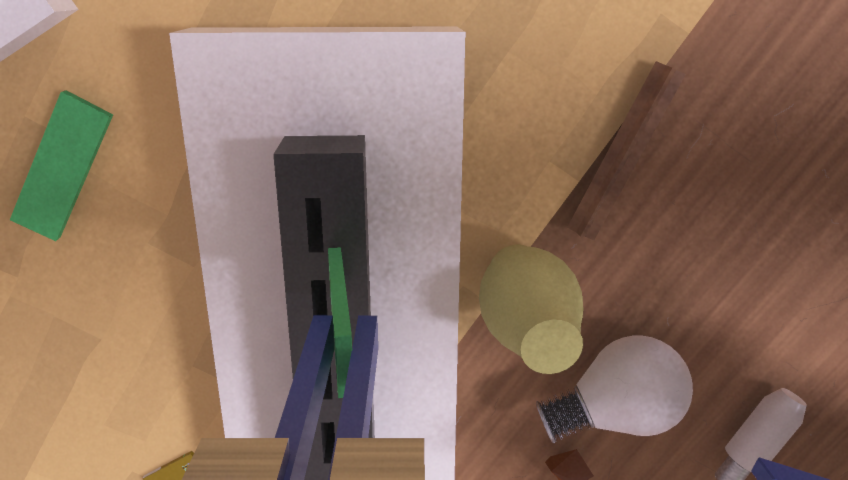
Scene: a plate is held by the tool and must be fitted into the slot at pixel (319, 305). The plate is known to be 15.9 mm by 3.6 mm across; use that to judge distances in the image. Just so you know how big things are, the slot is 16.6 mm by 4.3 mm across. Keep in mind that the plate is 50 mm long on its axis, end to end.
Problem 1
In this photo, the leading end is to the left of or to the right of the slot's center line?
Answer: right
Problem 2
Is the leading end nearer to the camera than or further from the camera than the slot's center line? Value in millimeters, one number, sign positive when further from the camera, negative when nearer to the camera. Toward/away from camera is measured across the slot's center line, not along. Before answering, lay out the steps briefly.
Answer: Leading end at (335, 272), slot at (319, 305)
Gap along the axis ≈ 1.7 mm
Pushed straight in, it lands at (336, 270)
Its miss has a component of 36.8 px nearer to the camera
Scale that way ≈ 3.04 px/mm
Offset = 36.8 / 3.04 = 12.1 mm
So: -12.1
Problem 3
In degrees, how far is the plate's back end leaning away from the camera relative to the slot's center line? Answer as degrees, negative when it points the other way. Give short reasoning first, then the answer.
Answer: Leading end at (335, 272)
50 mm back along its center line: (344, 367)
If it were straight, that would be at (320, 369)
The difference has a component of 4.6 px nearer to the camera
At about 3.91 px/mm, that's 4.6 / 3.91 = 1.2 mm
Its back end leans asin(1.2 / 50) = 1° that way, so its leading end points further from the camera
So: -1
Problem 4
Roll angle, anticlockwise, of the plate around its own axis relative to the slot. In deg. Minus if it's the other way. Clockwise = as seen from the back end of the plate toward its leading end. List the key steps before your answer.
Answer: Across its leading end, its midline runs from (329, 273) to (341, 272)
Matched to the slot, that would run from (329, 273) to (341, 272)
So it's rolled about 0°
So: 0
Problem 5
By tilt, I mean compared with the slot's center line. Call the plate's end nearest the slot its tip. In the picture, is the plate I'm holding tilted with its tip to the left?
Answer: Yes
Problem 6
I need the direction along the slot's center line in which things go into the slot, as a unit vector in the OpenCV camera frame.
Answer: [-0.06, -0.37, 0.93]
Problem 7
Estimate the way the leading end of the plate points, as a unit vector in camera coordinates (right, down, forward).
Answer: [-0.16, -0.37, 0.92]
